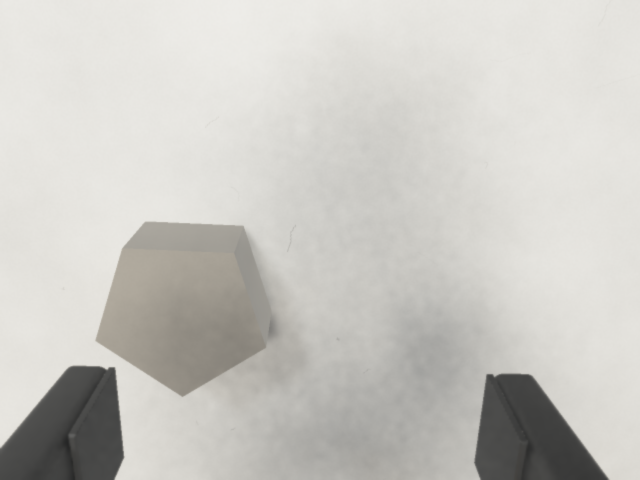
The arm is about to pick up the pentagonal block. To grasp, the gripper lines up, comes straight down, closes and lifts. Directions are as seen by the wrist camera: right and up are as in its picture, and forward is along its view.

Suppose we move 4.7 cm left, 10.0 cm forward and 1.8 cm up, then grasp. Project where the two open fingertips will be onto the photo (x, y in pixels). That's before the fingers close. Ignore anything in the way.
(82, 285) and (280, 289)

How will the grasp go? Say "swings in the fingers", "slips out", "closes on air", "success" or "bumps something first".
success
